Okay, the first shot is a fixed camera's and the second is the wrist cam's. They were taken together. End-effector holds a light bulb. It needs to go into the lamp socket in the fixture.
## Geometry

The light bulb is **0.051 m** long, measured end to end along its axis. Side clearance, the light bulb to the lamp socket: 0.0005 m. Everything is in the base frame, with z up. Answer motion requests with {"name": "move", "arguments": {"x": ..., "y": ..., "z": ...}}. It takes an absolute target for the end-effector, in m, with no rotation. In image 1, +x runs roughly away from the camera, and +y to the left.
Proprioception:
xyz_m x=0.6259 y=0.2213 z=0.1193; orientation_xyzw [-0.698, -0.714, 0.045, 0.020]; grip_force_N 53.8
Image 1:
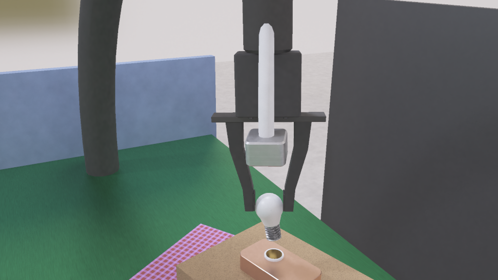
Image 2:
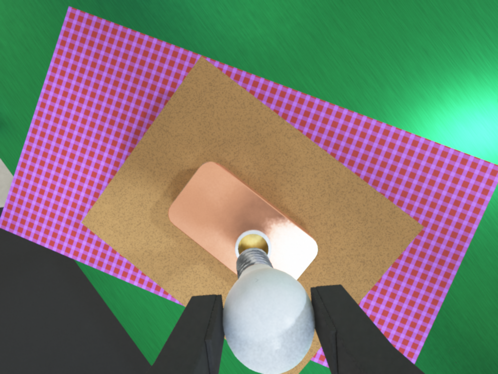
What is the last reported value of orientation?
[-0.698, -0.714, 0.045, 0.020]
